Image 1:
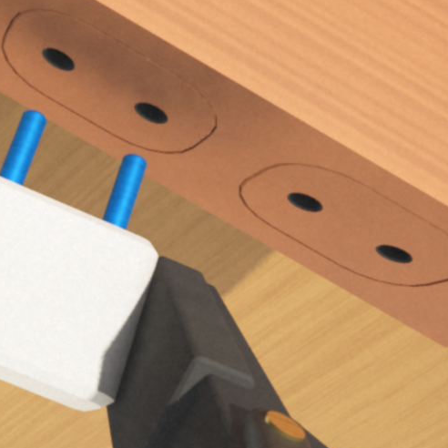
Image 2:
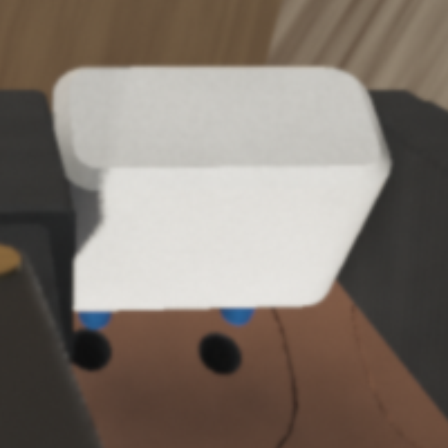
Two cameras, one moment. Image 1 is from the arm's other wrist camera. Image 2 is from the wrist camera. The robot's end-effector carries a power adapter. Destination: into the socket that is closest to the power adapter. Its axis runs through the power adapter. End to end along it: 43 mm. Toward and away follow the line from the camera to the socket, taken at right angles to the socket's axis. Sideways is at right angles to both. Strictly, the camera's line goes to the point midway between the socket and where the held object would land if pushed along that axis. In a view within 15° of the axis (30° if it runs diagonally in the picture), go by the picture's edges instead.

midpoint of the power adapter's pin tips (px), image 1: (86, 136)
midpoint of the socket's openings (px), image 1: (104, 86)
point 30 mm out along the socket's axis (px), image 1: (29, 230)
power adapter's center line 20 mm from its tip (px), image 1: (48, 241)
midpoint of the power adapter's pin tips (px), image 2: (165, 313)
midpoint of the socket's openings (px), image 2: (155, 351)
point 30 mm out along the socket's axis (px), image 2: (216, 231)
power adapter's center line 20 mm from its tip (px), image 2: (188, 233)
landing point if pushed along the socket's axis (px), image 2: (147, 350)
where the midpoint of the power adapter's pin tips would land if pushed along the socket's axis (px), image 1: (110, 89)

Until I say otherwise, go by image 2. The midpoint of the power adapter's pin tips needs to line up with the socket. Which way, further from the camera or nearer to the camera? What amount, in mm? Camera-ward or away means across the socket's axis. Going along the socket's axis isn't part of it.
1 mm further

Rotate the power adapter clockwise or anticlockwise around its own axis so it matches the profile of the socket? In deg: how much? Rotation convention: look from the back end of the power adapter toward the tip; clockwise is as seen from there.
0 degrees

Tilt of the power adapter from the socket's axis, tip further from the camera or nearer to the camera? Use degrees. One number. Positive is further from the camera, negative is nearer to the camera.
5

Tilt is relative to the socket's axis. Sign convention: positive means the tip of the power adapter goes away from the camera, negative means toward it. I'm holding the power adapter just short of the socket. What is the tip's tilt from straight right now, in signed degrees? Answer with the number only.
5

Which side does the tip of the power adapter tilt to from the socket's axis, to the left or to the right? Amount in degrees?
5 degrees right

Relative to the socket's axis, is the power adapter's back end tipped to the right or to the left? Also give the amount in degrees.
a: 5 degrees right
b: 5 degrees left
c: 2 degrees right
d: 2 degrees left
b

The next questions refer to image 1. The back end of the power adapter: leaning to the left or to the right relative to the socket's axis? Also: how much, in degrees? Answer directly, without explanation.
7 degrees right

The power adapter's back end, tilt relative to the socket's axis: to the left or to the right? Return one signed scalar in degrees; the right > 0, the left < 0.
7

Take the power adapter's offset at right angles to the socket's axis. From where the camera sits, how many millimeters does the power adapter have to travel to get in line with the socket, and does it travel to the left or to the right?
1 mm, to the left

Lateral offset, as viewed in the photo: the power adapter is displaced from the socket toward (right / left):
Right
